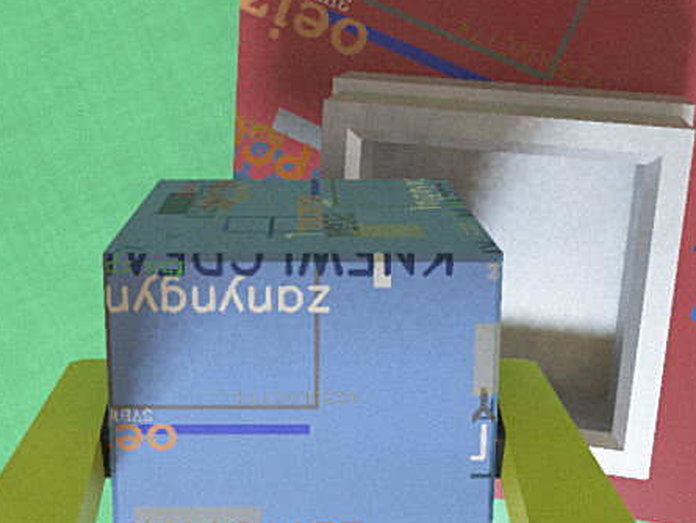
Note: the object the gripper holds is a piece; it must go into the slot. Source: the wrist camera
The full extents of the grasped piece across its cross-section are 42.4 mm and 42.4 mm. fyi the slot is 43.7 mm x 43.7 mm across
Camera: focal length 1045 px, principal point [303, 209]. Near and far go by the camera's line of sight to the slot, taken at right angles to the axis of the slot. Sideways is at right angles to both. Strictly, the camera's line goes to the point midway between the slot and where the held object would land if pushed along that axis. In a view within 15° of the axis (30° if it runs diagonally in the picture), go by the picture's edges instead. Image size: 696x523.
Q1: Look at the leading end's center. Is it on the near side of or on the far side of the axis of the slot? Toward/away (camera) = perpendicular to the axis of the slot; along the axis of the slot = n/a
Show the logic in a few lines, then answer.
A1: Leading end at [302, 314], slot at [486, 290]
Gap along the axis ≈ 11.7 mm
Pushed straight in, it lands at [318, 293]
Its miss has a component of 75.6 px to the far side
Scale that way ≈ 5.92 px/mm
Offset = 75.6 / 5.92 = 12.8 mm
Answer: far side

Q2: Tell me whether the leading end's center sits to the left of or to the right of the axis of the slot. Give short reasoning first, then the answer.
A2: Leading end at [302, 314], slot at [486, 290]
Gap along the axis ≈ 11.7 mm
Pushed straight in, it lands at [318, 293]
Its miss has a component of 149.8 px left
Scale that way ≈ 6.25 px/mm
Offset = 149.8 / 6.25 = 24.0 mm
Answer: left

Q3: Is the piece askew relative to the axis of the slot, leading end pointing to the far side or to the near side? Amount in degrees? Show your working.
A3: If it were straight, the piece would be seen about 22° from end-on
It's seen about 17° from end-on
Its rear end leans 22 - 17 = 5° to the near side, so its leading end points to the far side
Answer: 5 degrees to the far side

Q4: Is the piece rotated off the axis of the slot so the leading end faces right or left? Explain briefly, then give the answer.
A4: Leading end at [302, 314]
30 mm back along its center line: [302, 385]
If it were straight, that would be at [250, 385]
The difference has a component of 47.7 px right
At about 7.95 px/mm, that's 47.7 / 7.95 = 6.0 mm
Its rear end leans asin(6.0 / 30) = 12° that way, so its leading end points left
Answer: left

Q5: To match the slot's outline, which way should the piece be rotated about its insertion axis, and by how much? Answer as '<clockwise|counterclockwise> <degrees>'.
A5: clockwise 3

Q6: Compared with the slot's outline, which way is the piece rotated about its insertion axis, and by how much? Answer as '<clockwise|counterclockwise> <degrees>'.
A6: counterclockwise 3
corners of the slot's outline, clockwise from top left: [359, 141], [647, 166], [612, 438], [341, 400]
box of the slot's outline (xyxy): [341, 141, 647, 438]
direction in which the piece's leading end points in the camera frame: [0.00, -0.20, 0.98]
